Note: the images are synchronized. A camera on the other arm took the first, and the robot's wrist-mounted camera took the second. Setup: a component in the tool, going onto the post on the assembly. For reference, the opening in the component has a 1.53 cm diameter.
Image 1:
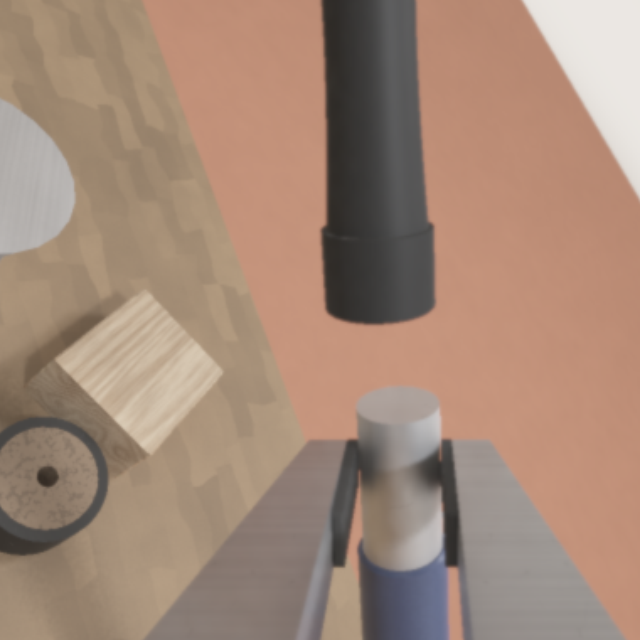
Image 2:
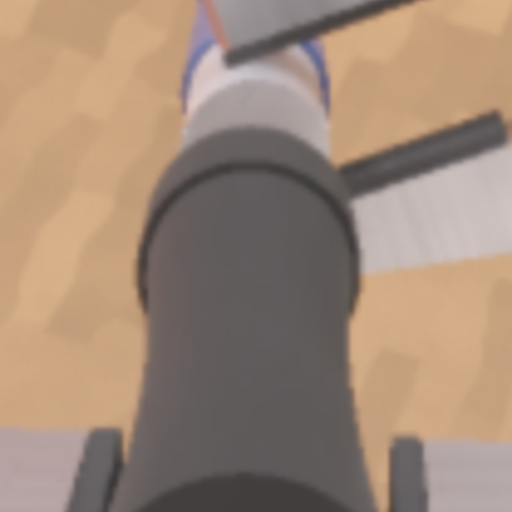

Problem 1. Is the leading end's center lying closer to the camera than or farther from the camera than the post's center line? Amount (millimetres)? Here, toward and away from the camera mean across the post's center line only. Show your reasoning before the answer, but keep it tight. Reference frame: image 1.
Image 1: leading end at [380, 306], post at [397, 404]
Image 2: leading end at [250, 228], post at [255, 153]
Let g be the gap along the axis, d the offset away from image 1's camera, and s the offset to the right in image 1
s ≈ -2.4 mm
In image 1 it looks 16.6 mm out along the axis: 0.9 g + 0.44 d = 16.6
In image 2 it looks -0.3 mm across the axis (right is positive): -0.91 d - 0.41 s = -0.3
Solving: g = 17.8 mm, d = 1.4 mm
Answer: farther, 1.4 mm
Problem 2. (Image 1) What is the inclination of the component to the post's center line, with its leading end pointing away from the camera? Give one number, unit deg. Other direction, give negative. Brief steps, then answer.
If it were straight, the component would be seen about 71° from end-on
It's seen about 71° from end-on
Its tail end leans 71 - 71 = 0°
Answer: 0
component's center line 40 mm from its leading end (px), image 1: [371, 67]
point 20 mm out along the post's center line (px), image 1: [394, 296]
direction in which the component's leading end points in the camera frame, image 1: [0.02, 0.97, 0.25]
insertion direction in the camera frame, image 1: [0.02, 0.97, 0.25]
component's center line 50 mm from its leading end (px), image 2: [246, 425]
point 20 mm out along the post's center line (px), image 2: [254, 204]
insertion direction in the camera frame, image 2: [-0.05, -0.12, 0.99]
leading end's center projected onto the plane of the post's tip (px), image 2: [251, 181]
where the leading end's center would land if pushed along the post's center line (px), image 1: [384, 401]
